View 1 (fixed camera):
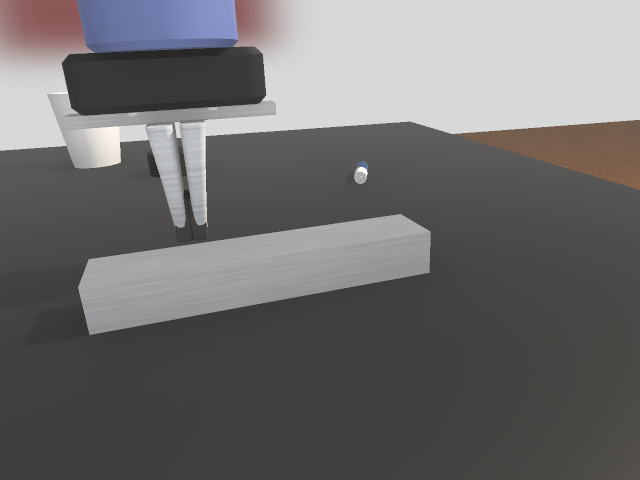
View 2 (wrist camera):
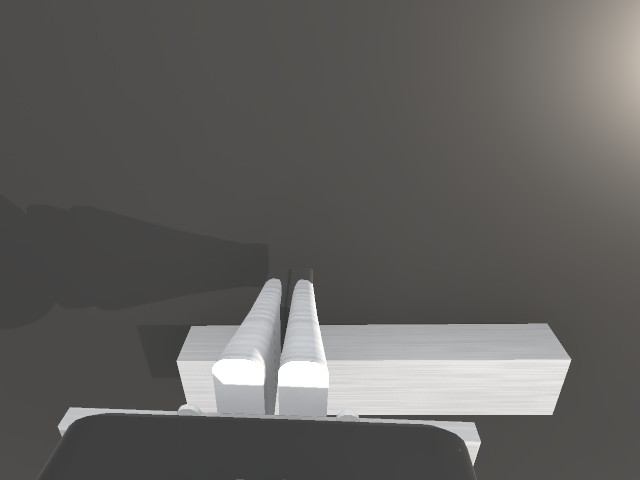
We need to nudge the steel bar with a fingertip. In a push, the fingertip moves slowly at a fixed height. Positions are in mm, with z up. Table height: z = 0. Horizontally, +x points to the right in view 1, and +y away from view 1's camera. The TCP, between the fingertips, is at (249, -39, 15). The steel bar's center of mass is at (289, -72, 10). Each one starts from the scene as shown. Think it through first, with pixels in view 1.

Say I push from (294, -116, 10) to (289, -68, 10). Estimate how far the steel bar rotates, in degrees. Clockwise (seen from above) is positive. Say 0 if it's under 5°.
Center of mass: (266, 266)
Path: (267, 313) to (268, 263)
Looking along the push, its line passes 1 mm right of the center of mass.
That leaves almost no lever to turn it.
Answer: 0

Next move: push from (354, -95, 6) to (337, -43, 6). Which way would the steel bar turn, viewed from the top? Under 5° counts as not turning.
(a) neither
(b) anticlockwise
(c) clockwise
Center of mass: (266, 266)
Path: (421, 289) to (368, 245)
Looking along the push, its line passes 55 mm right of the center of mass.
Pushing on the right turns it counterclockwise.
Answer: b

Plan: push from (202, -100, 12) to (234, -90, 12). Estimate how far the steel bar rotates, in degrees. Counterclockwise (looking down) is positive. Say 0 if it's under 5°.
Center of mass: (266, 266)
Path: (39, 299) to (129, 285)
The line of the push goes through the center of mass.
That leaves almost no lever to turn it.
Answer: 0

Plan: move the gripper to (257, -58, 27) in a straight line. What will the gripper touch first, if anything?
Path of the gripper's tip: (193, 234) to (198, 224)
Height above the table: 15 mm to 27 mm
Nothing is in the way.
Answer: Nothing
